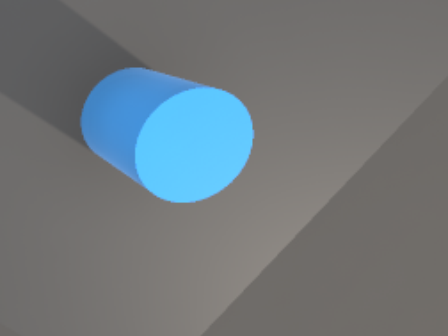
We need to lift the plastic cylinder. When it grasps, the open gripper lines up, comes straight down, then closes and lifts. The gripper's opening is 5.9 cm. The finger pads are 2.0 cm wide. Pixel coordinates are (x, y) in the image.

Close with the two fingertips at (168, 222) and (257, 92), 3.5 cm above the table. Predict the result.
It slips out as the fingers close.
